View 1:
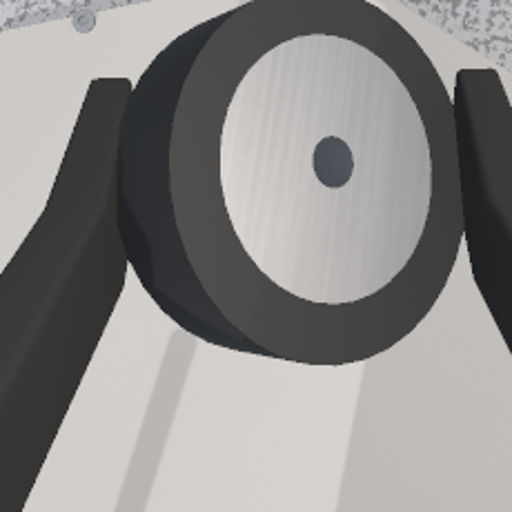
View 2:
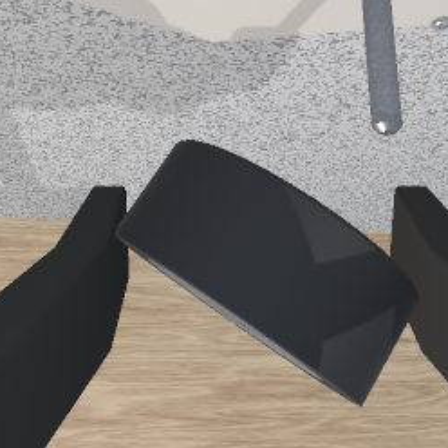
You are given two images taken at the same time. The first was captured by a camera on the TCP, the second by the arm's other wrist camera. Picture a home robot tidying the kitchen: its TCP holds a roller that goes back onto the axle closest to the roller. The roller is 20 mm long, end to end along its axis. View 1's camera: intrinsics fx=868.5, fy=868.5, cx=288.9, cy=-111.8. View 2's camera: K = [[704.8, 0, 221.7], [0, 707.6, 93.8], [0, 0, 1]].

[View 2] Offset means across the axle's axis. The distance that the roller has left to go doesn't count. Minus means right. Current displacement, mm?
18.0 mm

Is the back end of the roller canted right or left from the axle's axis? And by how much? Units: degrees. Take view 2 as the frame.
33 degrees left
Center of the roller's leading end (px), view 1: (260, 171)
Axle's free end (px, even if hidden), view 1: (161, 183)
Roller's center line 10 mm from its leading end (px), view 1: (295, 167)
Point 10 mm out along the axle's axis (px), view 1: (152, 181)
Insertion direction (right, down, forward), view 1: [0.02, 0.34, 0.94]
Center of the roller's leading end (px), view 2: (292, 220)
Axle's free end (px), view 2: (387, 133)
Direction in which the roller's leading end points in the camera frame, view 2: [0.55, -0.79, 0.27]
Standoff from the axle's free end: 16.1 mm
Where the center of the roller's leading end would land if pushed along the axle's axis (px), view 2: (289, 134)
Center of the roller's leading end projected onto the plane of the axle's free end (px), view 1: (265, 175)

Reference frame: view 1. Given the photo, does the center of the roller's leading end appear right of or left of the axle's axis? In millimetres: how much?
18.1 mm right

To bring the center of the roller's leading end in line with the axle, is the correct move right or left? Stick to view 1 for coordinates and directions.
Left

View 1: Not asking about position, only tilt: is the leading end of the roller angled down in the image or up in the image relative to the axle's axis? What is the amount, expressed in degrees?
2 degrees down
